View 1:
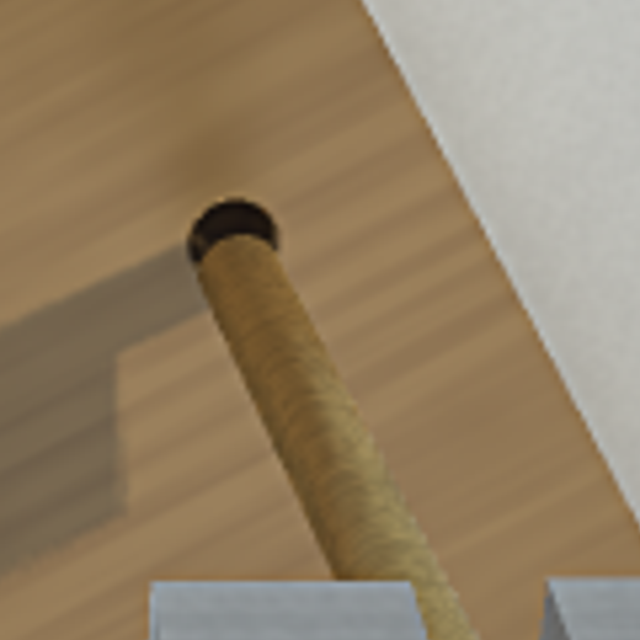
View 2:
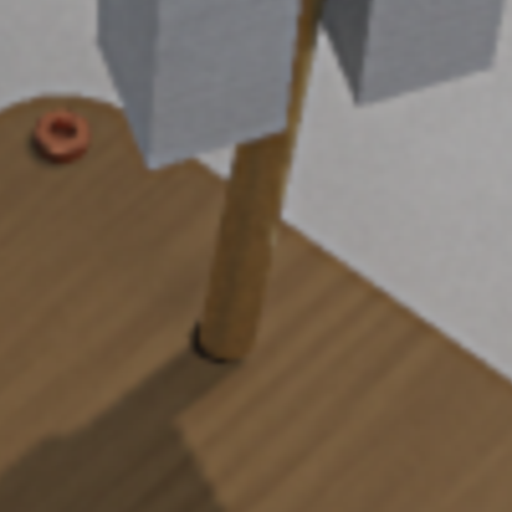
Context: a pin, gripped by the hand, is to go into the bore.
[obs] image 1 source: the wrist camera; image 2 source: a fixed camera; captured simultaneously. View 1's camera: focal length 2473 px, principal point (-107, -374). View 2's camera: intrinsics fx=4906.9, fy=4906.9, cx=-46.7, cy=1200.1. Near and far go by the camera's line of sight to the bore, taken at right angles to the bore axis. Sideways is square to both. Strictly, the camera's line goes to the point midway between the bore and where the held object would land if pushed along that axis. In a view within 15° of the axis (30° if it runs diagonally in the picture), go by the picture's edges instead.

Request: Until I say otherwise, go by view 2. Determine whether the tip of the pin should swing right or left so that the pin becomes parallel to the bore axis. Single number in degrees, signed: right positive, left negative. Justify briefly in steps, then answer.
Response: Tip at (227, 336)
20 mm back along its center line: (263, 155)
If it were straight, that would be at (245, 147)
The difference has a component of 18.6 px right
At about 14.99 px/mm, that's 18.6 / 14.99 = 1.2 mm
Its back end leans asin(1.2 / 20) = 3° that way, so its tip points left
Answer: 3

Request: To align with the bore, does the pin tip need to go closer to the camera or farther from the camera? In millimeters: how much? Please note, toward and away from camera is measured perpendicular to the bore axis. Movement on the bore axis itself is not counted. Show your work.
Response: View 2: tip at (227, 336), bore at (221, 336)
View 1: tip at (238, 272), bore at (233, 242)
Let g be the gap along the axis, d the offset away from view 2's camera, and s the offset to the right in view 2
s ≈ 0.4 mm
In view 2 it looks 0.1 mm out along the axis: 0.62 g + 0.78 d = 0.1
In view 1 it looks 1.4 mm out along the axis: 0.49 g - 0.57 d + 0.66 s = 1.4
Solving: g = 1.3 mm, d = -0.9 mm
Answer: Farther, 0.9 mm

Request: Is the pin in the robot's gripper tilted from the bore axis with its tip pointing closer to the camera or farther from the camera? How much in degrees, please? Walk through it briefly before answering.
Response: If it were straight, the pin would be seen about 39° from end-on
It's seen about 37° from end-on
Its back end leans 39 - 37 = 2° closer to the camera, so its tip points farther from the camera
Answer: Farther, 2 degrees
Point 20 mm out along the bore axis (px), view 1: (335, 467)
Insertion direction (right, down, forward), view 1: [-0.08, -0.22, 0.97]
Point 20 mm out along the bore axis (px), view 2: (238, 148)
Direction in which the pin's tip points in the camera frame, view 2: [-0.07, 0.45, 0.89]
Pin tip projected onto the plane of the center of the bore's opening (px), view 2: (226, 347)
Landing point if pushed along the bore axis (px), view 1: (233, 260)
